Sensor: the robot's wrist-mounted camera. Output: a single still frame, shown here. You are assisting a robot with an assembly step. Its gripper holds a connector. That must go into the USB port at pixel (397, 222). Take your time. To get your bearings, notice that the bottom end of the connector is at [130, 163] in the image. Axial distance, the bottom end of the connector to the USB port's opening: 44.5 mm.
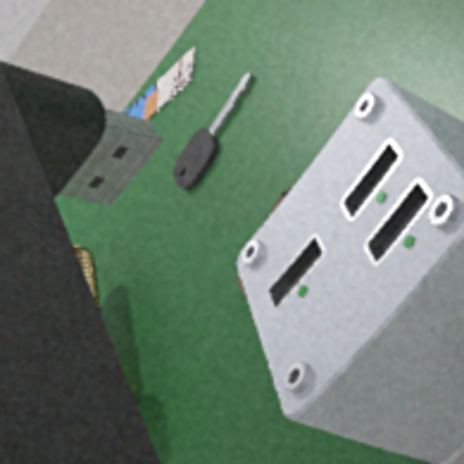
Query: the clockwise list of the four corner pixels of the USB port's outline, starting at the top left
[417, 180], [430, 198], [376, 263], [366, 244]

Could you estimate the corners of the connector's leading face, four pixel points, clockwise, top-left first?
[149, 119], [164, 140], [111, 207], [97, 185]

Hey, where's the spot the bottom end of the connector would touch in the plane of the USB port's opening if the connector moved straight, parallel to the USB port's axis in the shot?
[365, 274]

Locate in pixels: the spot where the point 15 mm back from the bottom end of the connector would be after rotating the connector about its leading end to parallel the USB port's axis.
[36, 116]

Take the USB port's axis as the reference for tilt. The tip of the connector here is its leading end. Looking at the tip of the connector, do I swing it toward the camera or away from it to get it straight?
Toward

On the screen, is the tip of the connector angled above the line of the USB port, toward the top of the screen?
Yes

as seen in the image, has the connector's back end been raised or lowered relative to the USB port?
it's been lowered.

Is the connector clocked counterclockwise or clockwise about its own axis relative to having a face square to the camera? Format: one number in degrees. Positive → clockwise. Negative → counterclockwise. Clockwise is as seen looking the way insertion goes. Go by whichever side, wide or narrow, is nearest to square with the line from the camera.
+31
